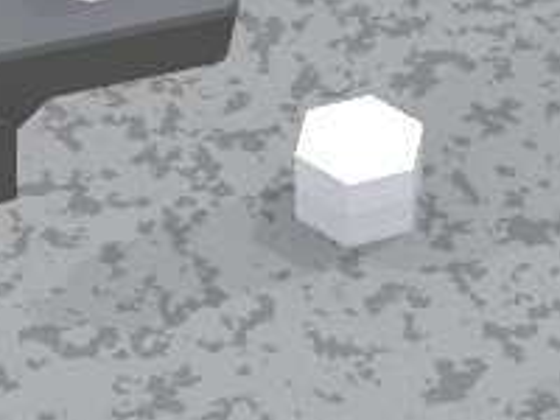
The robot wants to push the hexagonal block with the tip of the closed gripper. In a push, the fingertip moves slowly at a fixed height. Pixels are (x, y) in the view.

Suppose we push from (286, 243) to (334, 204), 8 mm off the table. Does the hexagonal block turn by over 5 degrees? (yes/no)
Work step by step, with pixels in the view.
In the view, it goes mostly right.
The center of mass is at (359, 170). Projected to the push's height, it's at (358, 184).
The push's line passes through the center of mass.
Pushing right, through the center of mass, slides it with almost no turn.
Answer: no
